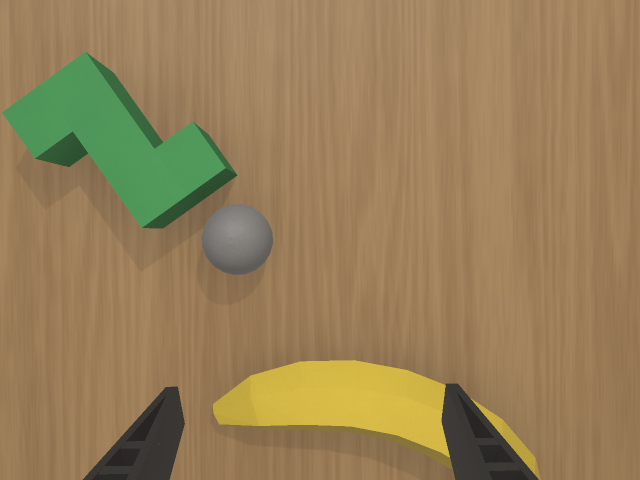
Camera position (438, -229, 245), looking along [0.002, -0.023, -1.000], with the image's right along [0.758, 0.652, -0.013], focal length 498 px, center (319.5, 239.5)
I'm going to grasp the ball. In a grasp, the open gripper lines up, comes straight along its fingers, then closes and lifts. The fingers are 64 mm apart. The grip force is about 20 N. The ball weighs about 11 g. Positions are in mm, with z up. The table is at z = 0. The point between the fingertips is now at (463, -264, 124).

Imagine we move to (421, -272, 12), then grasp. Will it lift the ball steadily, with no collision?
No.

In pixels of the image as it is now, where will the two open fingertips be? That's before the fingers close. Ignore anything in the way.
(171, 276) and (307, 274)

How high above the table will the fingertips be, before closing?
12 mm

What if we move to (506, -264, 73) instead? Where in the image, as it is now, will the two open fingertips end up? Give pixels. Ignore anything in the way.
(319, 435) and (504, 434)

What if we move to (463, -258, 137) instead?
(181, 405) and (473, 402)
